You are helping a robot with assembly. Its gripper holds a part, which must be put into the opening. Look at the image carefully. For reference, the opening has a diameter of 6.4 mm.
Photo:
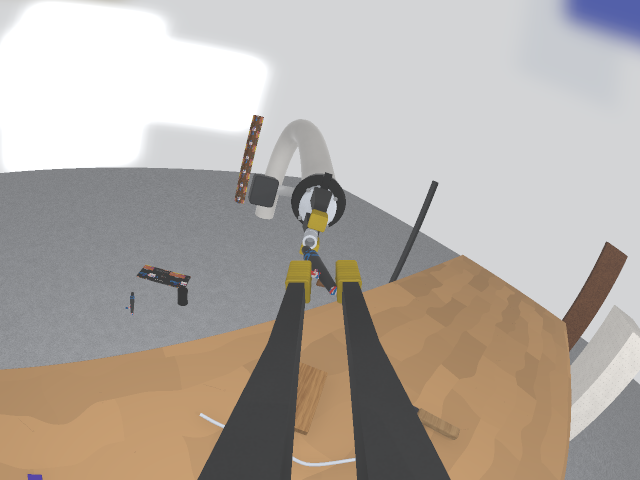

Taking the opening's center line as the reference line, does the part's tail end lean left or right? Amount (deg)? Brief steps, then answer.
Leading end at [306, 249]
50 mm back along its center line: [331, 286]
If it were straight, that would be at [299, 283]
The difference has a component of 32.7 px right
At about 2.15 px/mm, that's 32.7 / 2.15 = 15.2 mm
Its tail end leans asin(15.2 / 50) = 18° that way, so its leading end points left
Answer: Right, 18 deg
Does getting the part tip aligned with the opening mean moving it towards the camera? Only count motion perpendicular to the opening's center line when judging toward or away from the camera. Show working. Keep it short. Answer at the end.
Leading end at [306, 249], opening at [309, 242]
Gap along the axis ≈ 5.7 mm
Pushed straight in, it lands at [306, 246]
Its miss has a component of 4.9 px away from the camera
Scale that way ≈ 1.46 px/mm
Offset = 4.9 / 1.46 = 3.4 mm
Answer: Yes
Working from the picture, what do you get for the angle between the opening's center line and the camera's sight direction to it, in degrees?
17 deg
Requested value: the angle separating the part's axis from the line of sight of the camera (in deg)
25 deg
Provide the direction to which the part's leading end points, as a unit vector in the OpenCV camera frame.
[-0.28, -0.32, 0.90]
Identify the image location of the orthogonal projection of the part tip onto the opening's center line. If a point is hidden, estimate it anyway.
[309, 245]
